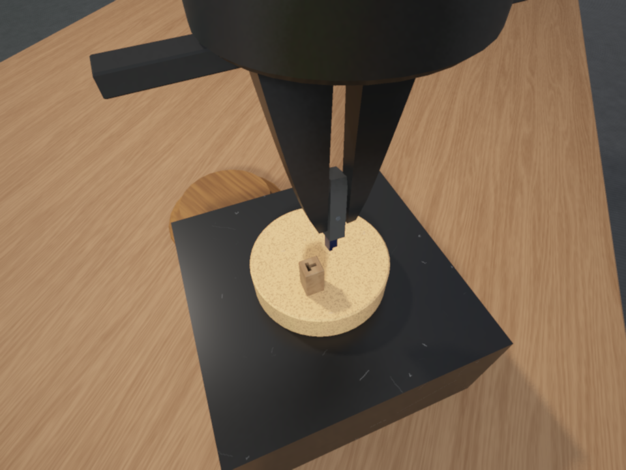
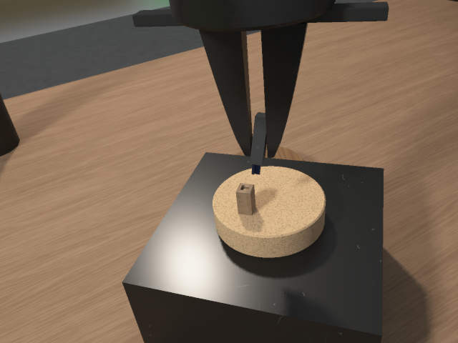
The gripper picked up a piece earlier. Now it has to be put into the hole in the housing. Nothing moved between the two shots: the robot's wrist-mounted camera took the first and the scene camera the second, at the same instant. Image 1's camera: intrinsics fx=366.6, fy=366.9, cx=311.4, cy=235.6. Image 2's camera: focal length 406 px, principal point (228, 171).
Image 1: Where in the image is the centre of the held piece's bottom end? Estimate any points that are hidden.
(331, 247)

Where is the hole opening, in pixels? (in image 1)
(311, 265)

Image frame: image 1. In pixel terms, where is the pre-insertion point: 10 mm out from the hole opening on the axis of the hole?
(310, 253)

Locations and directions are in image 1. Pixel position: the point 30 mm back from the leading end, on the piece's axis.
(333, 188)

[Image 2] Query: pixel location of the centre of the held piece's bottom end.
(255, 173)

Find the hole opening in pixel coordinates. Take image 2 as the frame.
(245, 187)

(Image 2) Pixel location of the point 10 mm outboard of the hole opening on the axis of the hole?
(243, 175)

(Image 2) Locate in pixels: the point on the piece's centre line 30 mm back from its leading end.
(261, 126)

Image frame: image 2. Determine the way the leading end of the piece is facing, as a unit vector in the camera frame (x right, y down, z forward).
[-0.08, 0.92, 0.39]

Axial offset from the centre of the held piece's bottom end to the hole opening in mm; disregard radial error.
14.7 mm

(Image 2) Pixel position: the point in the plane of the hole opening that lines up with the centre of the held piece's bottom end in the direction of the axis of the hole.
(257, 192)

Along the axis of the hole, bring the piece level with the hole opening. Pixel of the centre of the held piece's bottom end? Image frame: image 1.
(331, 265)

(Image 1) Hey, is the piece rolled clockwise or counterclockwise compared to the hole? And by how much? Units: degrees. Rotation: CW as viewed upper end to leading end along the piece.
Unclear from this view: somewhere between 4° clockwise and 25° counterclockwise. A closer look or another angle would help.

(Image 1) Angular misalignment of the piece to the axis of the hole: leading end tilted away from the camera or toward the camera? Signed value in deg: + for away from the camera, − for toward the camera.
-15

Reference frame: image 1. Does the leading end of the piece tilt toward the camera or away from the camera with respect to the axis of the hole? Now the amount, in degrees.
toward, 15°

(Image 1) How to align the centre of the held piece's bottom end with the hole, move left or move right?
left

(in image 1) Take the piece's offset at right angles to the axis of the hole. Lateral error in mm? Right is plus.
9.5 mm

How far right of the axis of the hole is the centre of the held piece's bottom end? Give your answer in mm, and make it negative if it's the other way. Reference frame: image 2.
7.4

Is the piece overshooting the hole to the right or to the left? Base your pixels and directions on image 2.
right
